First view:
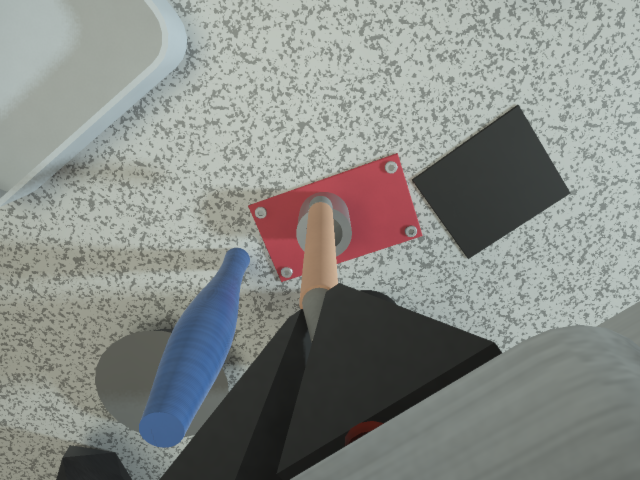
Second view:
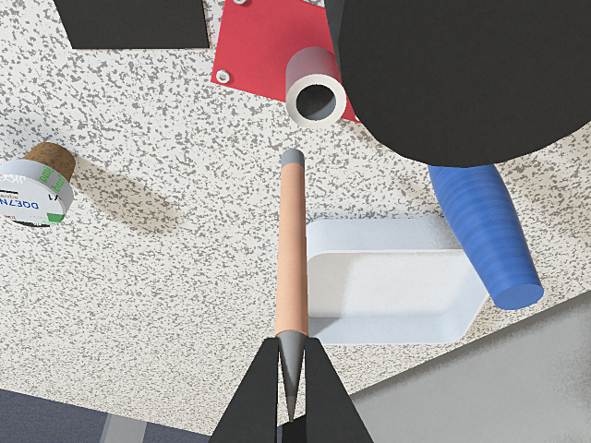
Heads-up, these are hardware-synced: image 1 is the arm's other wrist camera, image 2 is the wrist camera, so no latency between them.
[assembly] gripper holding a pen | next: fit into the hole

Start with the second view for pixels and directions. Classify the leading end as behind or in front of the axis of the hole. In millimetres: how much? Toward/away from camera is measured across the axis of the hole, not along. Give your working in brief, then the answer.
The second view: leading end at (292, 156), hole at (316, 103)
The first view: leading end at (320, 206), hole at (324, 233)
Let g be the gap along the axis, d the offset away from the second view's camera, and s the offset to the right in the second view
s ≈ -11.4 mm
In the second view it looks 21.2 mm out along the axis: 0.5 g + 0.86 d + 0.05 s = 21.2
In the first view it looks -11.8 mm out along the axis: 0.36 g - 0.71 d + 0.61 s = -11.8
Solving: g = 17.0 mm, d = 15.4 mm
=> 15.4 mm behind
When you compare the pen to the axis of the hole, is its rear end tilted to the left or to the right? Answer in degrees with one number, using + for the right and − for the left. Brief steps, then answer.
Leading end at (292, 156)
50 mm back along its center line: (292, 243)
If it were straight, that would be at (294, 242)
The difference has a component of 2.3 px to the left
At about 2.82 px/mm, that's 2.3 / 2.82 = 0.8 mm
Its rear end leans asin(0.8 / 50) = 1° that way, so its leading end points to the right
=> -1
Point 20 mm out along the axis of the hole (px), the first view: (324, 250)
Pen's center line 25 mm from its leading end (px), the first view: (320, 224)
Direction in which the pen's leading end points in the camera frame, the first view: [-0.01, -0.33, 0.94]
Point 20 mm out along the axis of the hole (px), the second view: (318, 128)
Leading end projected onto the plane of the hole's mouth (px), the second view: (292, 134)
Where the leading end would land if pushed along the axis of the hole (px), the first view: (320, 195)
